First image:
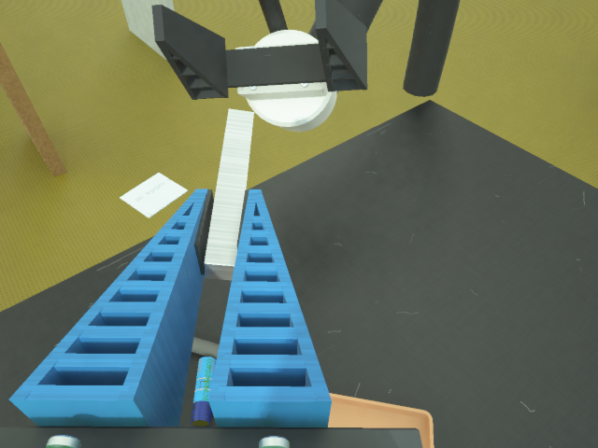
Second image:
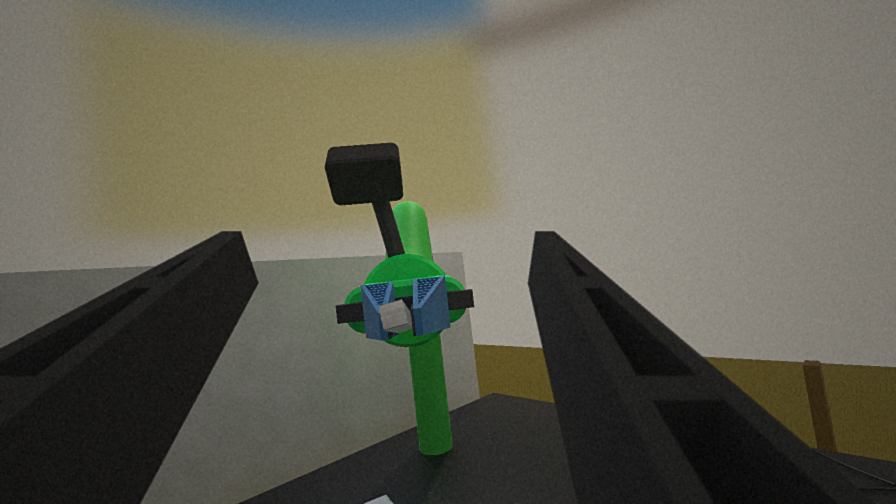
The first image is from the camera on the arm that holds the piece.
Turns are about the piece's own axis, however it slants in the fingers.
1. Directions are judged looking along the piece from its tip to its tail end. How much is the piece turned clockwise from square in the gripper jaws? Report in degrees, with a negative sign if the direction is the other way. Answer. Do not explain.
-9
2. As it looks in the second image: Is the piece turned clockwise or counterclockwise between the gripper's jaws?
counterclockwise
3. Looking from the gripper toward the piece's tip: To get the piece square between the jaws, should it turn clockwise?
no
